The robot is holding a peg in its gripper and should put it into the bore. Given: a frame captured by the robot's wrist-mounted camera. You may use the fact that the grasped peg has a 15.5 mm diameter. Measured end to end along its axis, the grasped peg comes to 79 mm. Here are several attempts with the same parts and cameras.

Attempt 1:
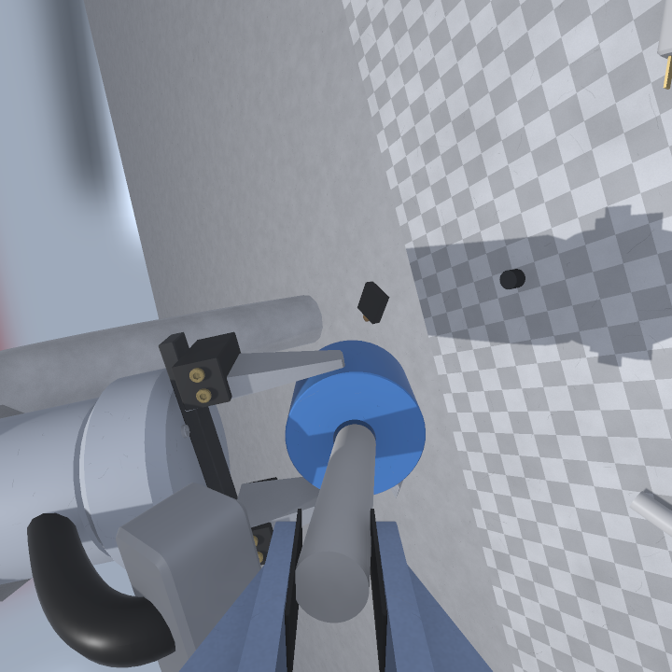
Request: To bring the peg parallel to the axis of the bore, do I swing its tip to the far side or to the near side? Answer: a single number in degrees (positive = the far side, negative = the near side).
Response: -10
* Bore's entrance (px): (354, 438)
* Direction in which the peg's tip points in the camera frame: [0.11, -0.12, 0.99]

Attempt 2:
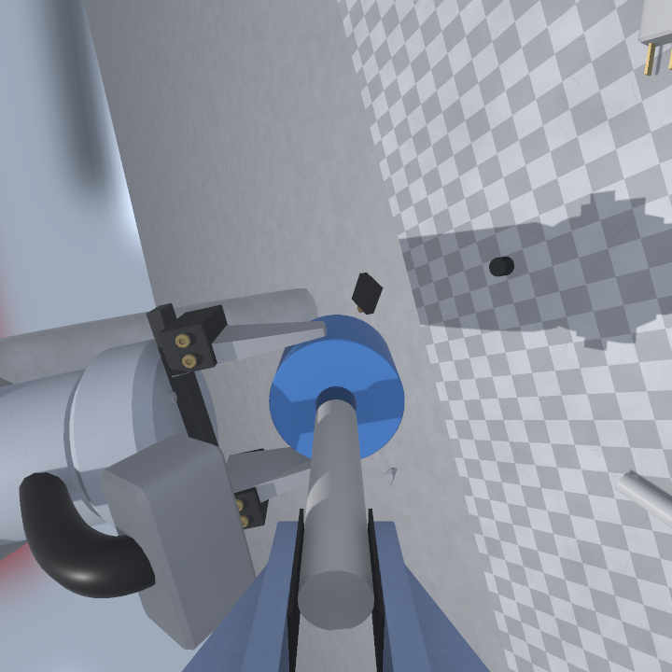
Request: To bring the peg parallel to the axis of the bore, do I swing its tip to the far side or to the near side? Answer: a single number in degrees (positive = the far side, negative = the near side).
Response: 0
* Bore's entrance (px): (336, 405)
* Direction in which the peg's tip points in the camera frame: [0.00, -0.29, 0.96]

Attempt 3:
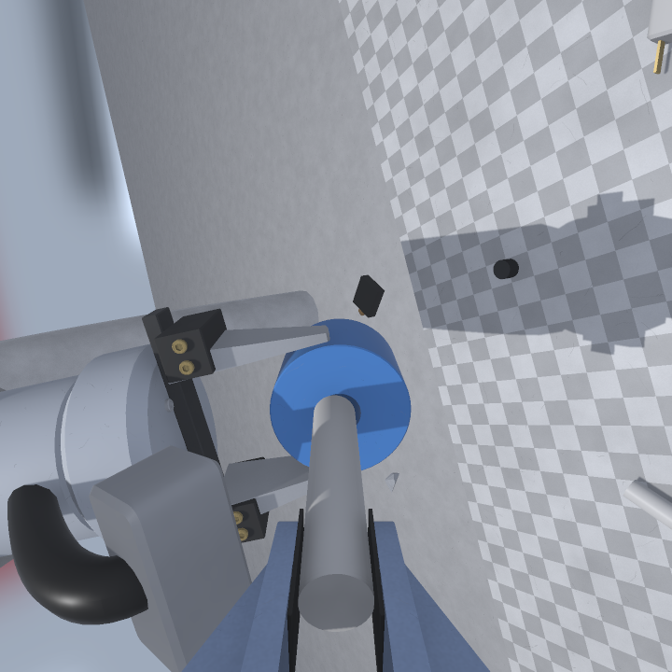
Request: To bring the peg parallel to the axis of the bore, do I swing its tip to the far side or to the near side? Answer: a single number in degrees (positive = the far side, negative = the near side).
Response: +2
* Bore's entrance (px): (339, 413)
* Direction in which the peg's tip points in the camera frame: [-0.01, -0.32, 0.95]

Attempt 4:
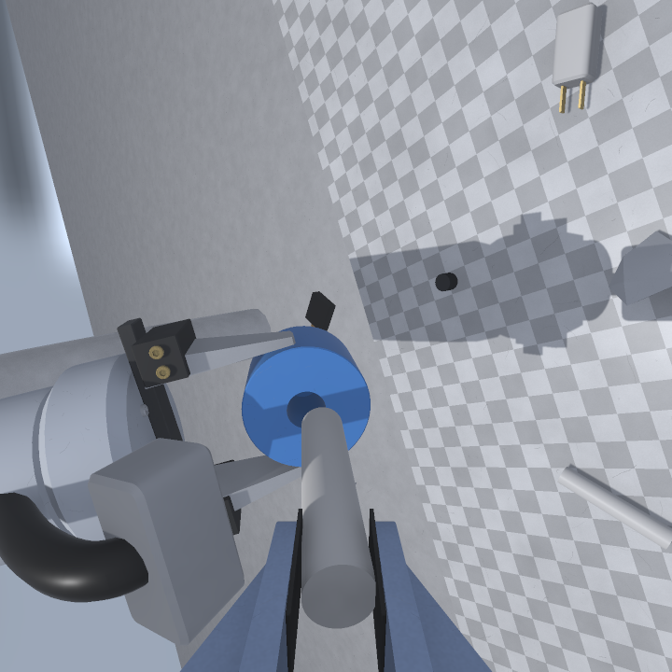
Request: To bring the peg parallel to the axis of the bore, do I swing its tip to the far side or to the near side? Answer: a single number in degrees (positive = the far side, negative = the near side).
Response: 0
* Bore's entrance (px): (306, 410)
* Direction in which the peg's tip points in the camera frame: [-0.08, -0.23, 0.97]

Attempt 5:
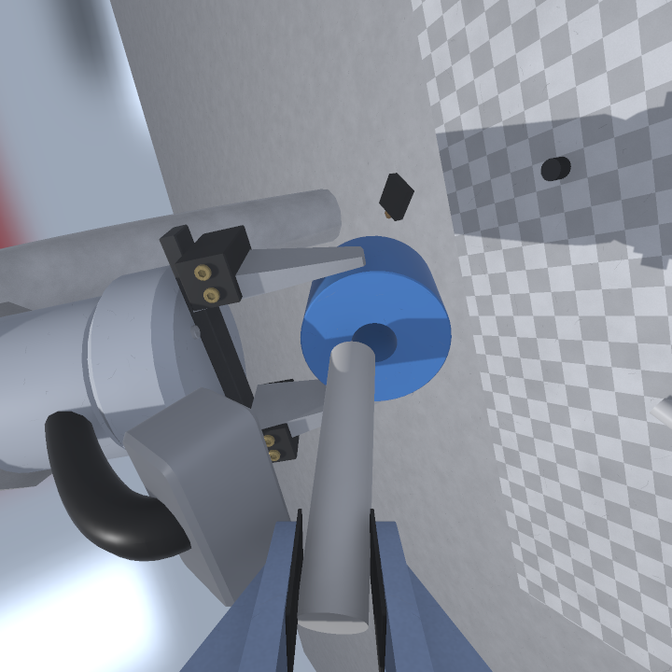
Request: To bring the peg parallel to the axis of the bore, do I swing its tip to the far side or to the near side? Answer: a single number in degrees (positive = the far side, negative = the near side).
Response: +13
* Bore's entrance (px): (374, 343)
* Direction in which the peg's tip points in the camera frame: [0.08, -0.68, 0.73]
